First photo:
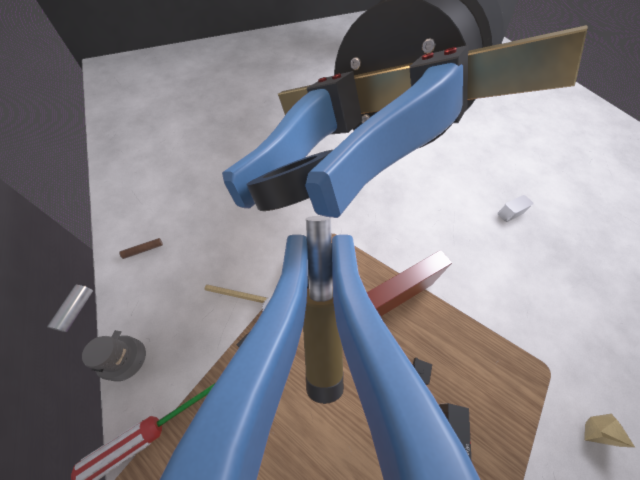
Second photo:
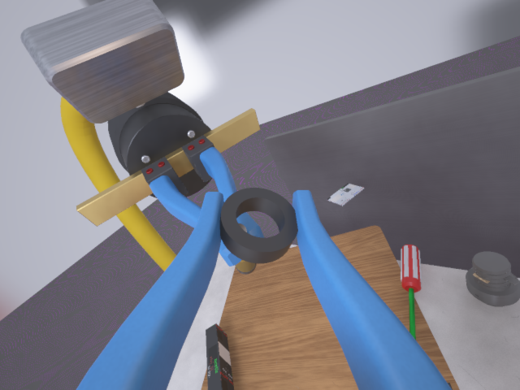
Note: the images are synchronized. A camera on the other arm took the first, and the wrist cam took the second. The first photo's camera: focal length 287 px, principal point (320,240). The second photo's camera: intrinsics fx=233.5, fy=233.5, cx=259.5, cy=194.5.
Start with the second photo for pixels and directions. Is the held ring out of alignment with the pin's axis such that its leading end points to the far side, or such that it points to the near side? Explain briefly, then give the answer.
Leading end at (256,229)
10 mm back along its center line: (261,213)
If it were straight, that would be at (256,219)
The difference has a component of 5.9 px to the far side
At about 2.71 px/mm, that's 5.9 / 2.71 = 2.2 mm
Its rear end leans asin(2.2 / 10) = 13° that way, so its leading end points to the near side
Final answer: Near side
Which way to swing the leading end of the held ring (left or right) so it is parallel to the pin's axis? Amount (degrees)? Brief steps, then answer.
Leading end at (256,229)
10 mm back along its center line: (261,213)
If it were straight, that would be at (256,219)
The difference has a component of 7.0 px right
At about 2.92 px/mm, that's 7.0 / 2.92 = 2.4 mm
Its rear end leans asin(2.4 / 10) = 14° that way, so its leading end points left
Final answer: Right, 14 degrees
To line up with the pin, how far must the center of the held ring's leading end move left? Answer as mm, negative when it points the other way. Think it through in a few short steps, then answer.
Leading end at (256,229), pin at (237,231)
Gap along the axis ≈ 7.1 mm
Pushed straight on, it lands at (256,235)
Its miss has a component of 18.4 px right
Scale that way ≈ 2.48 px/mm
Offset = 18.4 / 2.48 = 7.4 mm
Final answer: 7.4
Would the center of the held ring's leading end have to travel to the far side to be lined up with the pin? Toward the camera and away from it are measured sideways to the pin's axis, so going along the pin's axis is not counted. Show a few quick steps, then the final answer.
The second photo: leading end at (256,229), pin at (237,231)
The first photo: leading end at (300,192), pin at (318,218)
Let g be the gap along the axis, d the offset away from the second photo's camera, and s the offset to the right in the second photo
s ≈ 7.4 mm
In the second photo it looks -1.0 mm out along the axis: 0.34 g + 0.94 d - 0.11 s = -1.0
In the first photo it looks 8.2 mm out along the axis: 0.98 g - 0.18 d + 0.09 s = 8.2
Solving: g = 7.2 mm, d = -2.8 mm
Final answer: Yes
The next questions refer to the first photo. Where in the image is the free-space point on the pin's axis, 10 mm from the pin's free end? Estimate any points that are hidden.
(317,183)
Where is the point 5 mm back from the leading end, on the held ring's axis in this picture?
(294,176)
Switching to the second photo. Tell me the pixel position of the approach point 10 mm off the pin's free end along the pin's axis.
(235,223)
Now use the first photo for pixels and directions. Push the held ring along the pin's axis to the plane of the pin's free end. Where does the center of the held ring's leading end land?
(301,215)
